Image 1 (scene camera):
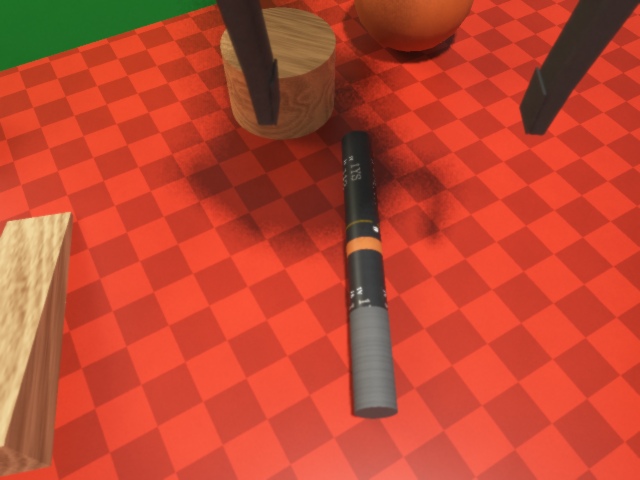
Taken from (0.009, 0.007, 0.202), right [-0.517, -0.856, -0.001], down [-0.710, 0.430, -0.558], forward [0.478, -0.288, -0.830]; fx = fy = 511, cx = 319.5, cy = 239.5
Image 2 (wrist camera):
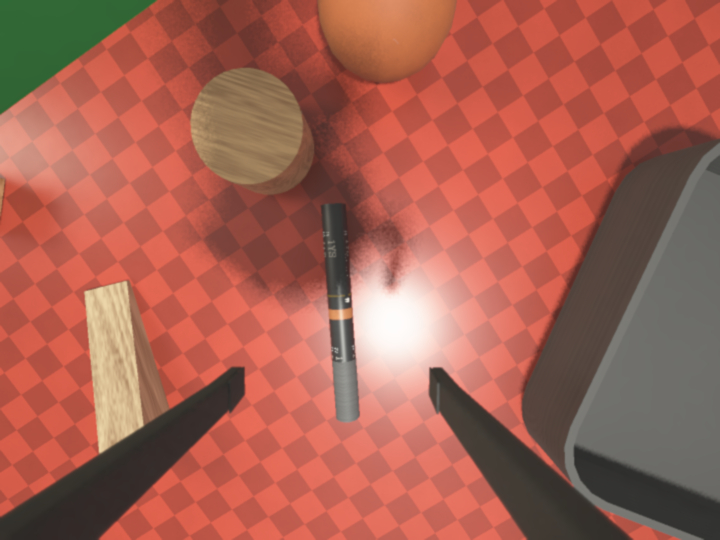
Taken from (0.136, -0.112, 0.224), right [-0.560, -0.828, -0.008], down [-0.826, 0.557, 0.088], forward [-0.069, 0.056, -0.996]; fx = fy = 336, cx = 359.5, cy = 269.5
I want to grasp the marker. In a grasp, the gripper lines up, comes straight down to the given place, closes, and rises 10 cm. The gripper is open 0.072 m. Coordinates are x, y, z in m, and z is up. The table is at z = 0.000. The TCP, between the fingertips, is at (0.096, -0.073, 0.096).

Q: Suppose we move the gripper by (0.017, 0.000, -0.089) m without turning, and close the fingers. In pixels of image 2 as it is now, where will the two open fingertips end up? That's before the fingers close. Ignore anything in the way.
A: (276, 302) and (386, 302)

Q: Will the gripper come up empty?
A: No
